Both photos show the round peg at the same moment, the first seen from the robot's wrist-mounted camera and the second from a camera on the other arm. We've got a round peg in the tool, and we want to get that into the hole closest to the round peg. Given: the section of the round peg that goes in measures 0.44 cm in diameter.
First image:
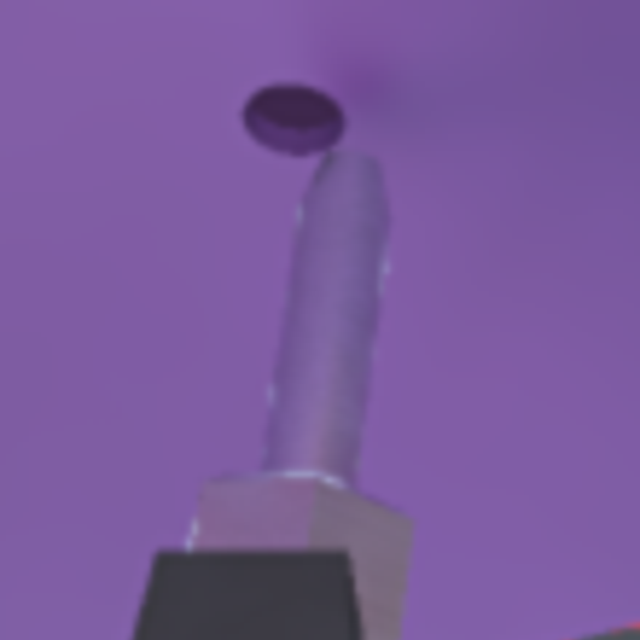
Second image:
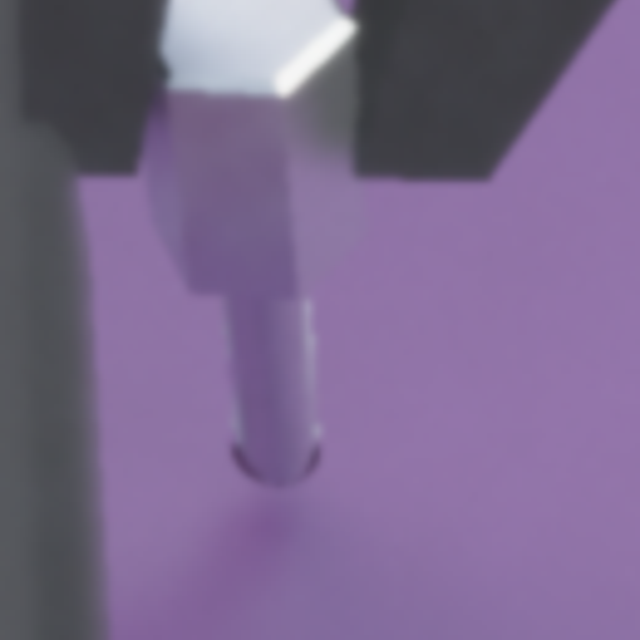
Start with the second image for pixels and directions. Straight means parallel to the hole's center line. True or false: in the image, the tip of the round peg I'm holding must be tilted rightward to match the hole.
False
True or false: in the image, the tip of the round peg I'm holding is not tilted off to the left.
True
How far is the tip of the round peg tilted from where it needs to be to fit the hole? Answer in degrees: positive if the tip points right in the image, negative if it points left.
+12°
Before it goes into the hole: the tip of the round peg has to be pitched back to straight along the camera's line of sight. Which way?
Away from the lens
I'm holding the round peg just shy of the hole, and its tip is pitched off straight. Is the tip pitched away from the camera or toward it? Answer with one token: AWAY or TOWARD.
TOWARD
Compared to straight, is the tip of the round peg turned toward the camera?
Yes
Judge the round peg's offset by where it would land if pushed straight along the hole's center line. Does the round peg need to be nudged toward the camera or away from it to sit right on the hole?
Away from it
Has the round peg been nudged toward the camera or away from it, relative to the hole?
Toward it
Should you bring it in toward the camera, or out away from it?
Out away from it
